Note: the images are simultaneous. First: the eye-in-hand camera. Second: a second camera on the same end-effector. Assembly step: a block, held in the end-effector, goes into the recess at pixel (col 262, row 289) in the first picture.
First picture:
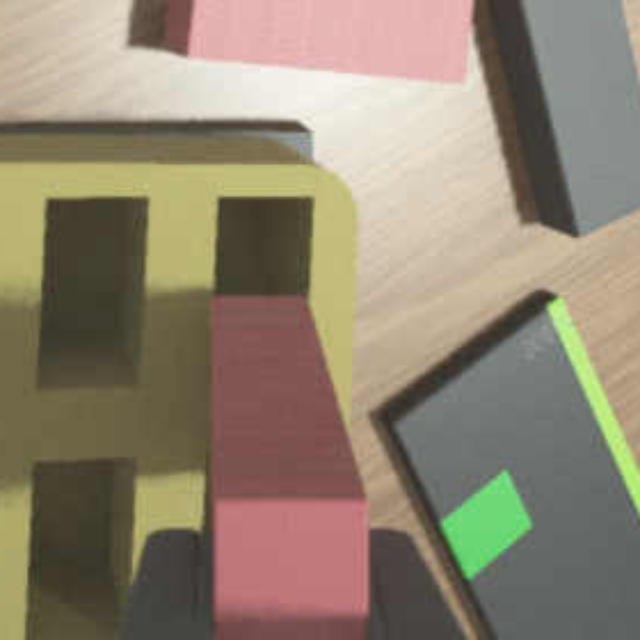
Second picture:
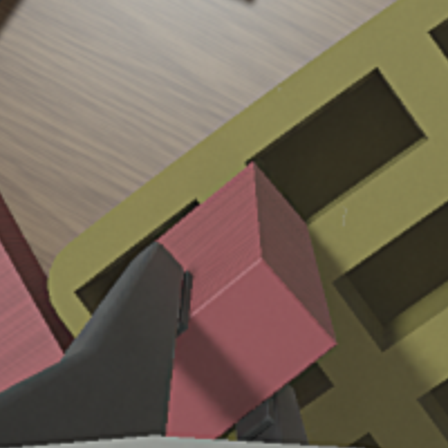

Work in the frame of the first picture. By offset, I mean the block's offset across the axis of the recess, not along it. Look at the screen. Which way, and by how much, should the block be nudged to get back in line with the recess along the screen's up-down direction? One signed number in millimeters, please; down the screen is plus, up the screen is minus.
-15.2 mm

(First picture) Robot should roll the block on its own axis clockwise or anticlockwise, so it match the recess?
clockwise

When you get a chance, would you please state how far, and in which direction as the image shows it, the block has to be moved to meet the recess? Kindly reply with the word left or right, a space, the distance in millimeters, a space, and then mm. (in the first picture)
right 1.8 mm

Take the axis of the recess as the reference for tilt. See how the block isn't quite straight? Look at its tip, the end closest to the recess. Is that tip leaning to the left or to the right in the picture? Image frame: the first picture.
Right

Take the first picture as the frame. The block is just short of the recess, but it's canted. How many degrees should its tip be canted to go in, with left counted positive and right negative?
+12°

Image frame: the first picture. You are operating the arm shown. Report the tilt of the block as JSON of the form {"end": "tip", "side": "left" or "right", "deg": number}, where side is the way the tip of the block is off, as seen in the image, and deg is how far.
{"end": "tip", "side": "right", "deg": 12}
